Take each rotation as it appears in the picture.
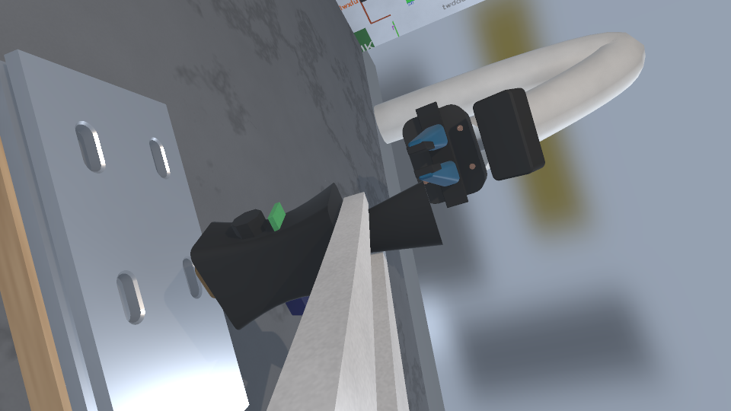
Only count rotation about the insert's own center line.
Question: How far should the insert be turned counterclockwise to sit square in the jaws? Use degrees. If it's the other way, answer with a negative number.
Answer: 0
